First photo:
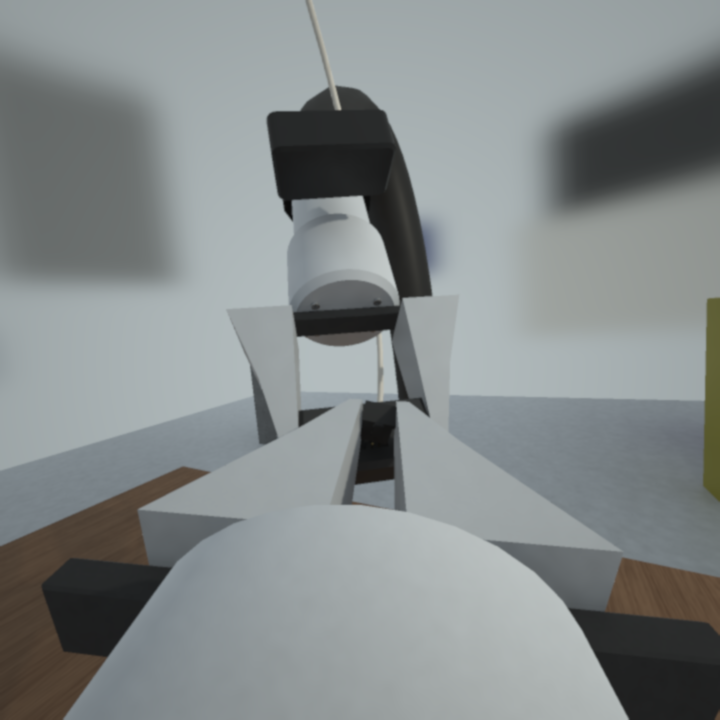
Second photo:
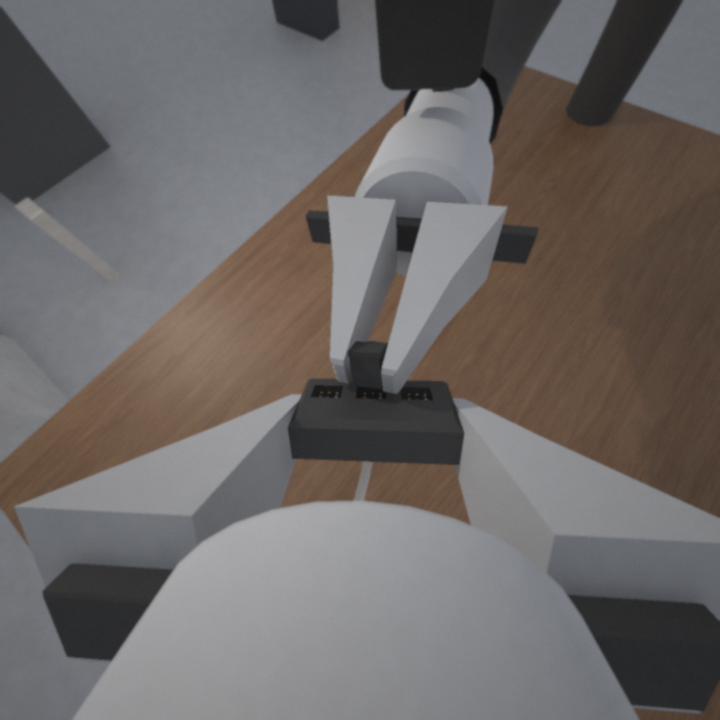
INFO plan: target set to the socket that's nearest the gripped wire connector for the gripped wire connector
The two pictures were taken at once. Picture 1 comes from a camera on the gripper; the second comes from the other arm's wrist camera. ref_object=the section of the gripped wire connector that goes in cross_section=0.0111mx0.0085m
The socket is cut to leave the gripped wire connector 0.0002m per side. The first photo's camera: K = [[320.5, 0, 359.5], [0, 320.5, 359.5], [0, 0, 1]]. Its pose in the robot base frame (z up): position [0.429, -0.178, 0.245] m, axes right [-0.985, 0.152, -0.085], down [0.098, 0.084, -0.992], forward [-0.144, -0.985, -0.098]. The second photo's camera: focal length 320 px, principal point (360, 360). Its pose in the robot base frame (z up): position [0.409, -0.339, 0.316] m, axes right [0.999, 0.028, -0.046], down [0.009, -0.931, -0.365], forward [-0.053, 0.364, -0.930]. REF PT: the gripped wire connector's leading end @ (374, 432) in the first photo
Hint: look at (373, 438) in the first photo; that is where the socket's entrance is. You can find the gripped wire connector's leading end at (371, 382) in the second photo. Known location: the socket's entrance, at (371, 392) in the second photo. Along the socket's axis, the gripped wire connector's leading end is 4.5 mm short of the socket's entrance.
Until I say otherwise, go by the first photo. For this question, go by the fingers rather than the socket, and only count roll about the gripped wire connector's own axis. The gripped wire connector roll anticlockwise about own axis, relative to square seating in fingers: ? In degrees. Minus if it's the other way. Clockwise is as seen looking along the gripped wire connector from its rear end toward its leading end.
-4
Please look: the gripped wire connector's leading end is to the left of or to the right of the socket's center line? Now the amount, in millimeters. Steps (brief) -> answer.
Leading end at (374, 432), socket at (373, 438)
Gap along the axis ≈ 4.5 mm
Pushed straight in, it lands at (373, 438)
Its miss has a component of 0.0 px to the left
Scale that way ≈ 2.41 px/mm
Offset = 0.0 / 2.41 = 0.0 mm
Answer: 0.0 mm
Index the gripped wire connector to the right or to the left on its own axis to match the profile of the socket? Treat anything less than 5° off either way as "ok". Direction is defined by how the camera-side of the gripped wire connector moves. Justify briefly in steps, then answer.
Across its leading end, its midline runs from (360, 430) to (387, 435)
Matched to the socket, that would run from (360, 433) to (387, 432)
So it's rolled about 18° to the left
Answer: right
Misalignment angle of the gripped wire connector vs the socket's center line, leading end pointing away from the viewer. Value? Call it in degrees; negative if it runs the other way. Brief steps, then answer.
If it were straight, the gripped wire connector would be seen about 30° from end-on
It's seen about 32° from end-on
Its rear end leans 32 - 30 = 2° away from the viewer, so its leading end points toward the viewer
Answer: -2
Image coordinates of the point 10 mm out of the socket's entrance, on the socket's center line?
(375, 425)
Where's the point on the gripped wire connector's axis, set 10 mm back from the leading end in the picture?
(378, 419)
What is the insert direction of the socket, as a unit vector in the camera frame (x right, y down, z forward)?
[-0.04, 0.68, 0.73]
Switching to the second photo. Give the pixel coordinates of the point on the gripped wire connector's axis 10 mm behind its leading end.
(368, 357)
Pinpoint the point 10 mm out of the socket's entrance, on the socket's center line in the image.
(371, 368)
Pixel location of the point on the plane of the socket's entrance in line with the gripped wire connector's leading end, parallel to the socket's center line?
(371, 392)
